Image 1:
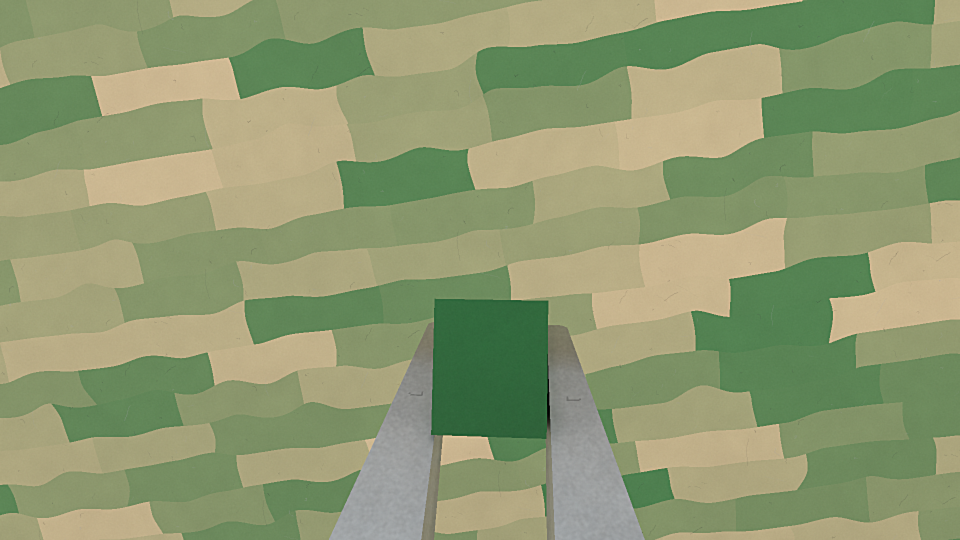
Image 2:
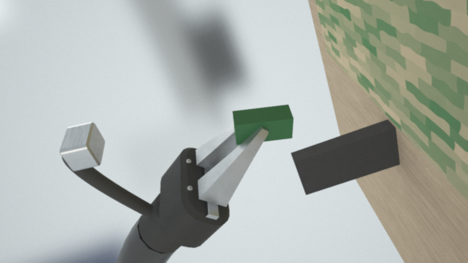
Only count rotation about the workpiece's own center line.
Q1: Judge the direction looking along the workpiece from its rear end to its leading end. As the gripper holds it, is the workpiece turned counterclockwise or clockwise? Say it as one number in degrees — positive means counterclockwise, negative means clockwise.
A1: 2
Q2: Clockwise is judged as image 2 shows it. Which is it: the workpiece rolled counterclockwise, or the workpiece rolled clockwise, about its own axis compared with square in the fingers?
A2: Clockwise
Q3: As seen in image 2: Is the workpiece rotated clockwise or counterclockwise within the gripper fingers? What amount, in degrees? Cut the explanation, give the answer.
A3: Clockwise, 2°
